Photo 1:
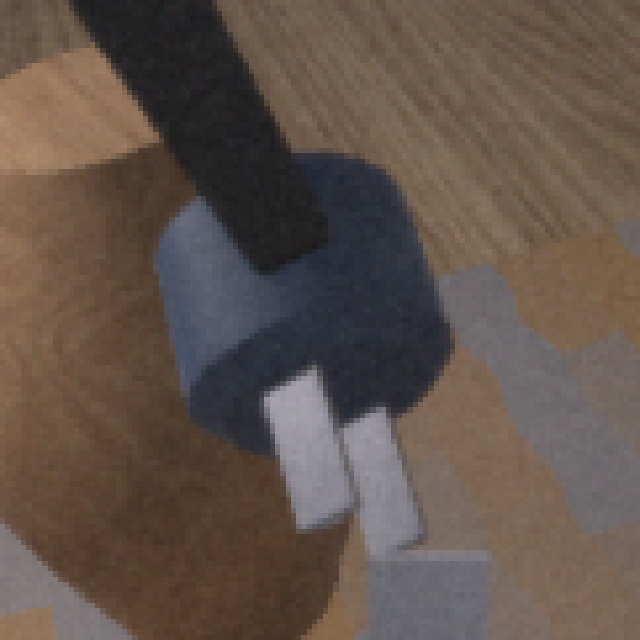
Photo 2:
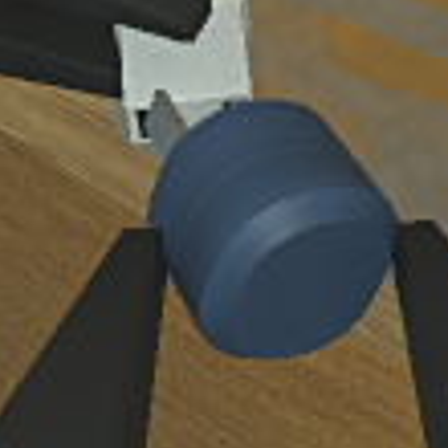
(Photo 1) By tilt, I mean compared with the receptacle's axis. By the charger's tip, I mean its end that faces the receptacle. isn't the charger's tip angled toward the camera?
yes
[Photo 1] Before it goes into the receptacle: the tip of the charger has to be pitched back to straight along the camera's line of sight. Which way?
Away from the lens
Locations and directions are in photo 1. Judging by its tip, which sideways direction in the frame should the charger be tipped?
Left
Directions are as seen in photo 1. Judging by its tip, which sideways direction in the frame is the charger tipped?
Right
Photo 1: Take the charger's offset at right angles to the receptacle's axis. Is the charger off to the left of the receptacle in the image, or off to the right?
It's off to the left.
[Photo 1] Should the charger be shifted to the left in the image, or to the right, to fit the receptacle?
It should be shifted to the right.
